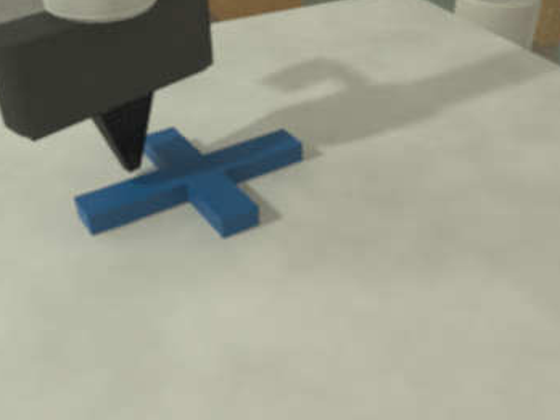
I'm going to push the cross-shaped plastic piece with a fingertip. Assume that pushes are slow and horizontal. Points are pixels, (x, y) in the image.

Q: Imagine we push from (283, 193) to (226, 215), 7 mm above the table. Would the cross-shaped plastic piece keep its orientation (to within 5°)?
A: No.

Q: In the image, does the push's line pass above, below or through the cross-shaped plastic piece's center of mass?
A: Below it

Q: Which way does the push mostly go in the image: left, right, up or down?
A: left
